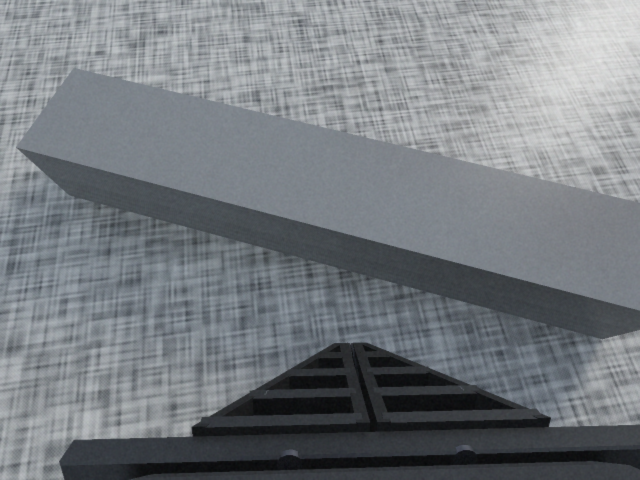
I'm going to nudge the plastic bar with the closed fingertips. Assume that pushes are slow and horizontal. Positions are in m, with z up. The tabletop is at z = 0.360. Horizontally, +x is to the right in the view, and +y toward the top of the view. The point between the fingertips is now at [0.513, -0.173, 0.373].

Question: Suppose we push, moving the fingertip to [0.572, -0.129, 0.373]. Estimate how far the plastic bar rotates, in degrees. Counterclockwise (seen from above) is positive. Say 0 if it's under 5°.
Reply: 14
